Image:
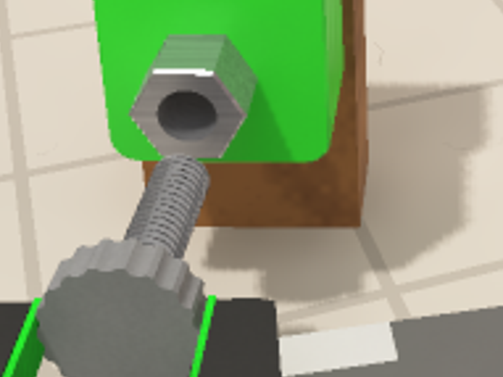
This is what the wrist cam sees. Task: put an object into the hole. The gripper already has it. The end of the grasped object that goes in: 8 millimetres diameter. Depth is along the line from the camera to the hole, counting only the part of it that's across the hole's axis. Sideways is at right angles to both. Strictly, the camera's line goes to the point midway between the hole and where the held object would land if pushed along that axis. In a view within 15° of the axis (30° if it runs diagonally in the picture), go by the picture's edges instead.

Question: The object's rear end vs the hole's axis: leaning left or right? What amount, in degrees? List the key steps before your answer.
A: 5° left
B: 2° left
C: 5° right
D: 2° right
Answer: Leading end at x=181, y=177
30 mm back along its center line: x=119, y=332
If it were straight, that would be at x=128, y=332
The difference has a component of 8.6 px left
At about 8.86 px/mm, that's 8.6 / 8.86 = 1.0 mm
Its rear end leans asin(1.0 / 30) = 2° that way, so its leading end points right
Final answer: B

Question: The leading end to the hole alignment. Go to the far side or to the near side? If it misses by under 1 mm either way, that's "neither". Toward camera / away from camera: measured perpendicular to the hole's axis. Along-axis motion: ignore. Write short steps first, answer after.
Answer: Leading end at x=181, y=177, hole at x=187, y=116
Gap along the axis ≈ 7.1 mm
Pushed straight in, it lands at x=192, y=147
Its miss has a component of 28.0 px to the far side
Scale that way ≈ 6.0 px/mm
Offset = 28.0 / 6.0 = 4.7 mm
Final answer: Near side
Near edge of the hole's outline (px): x=195, y=92
